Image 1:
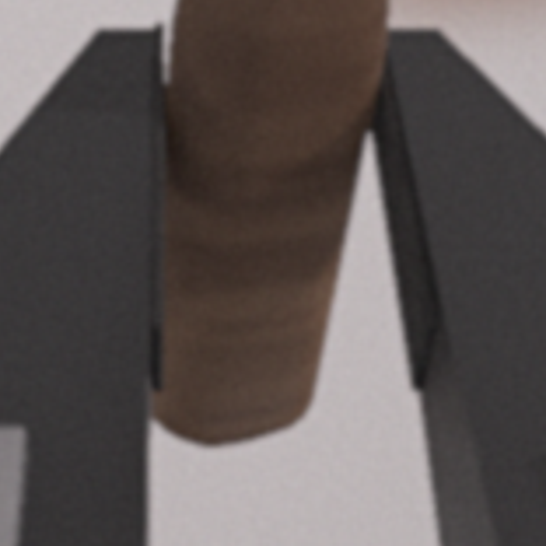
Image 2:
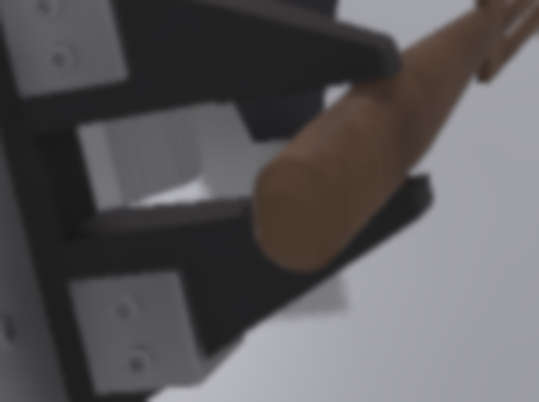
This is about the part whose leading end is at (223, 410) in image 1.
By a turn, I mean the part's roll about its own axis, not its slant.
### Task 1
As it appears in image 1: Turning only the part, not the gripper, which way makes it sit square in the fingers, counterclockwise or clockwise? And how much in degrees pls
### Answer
14 deg clockwise
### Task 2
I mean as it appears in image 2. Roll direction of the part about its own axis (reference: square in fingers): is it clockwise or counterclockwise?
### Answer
clockwise
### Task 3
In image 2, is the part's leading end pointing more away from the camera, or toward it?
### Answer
toward
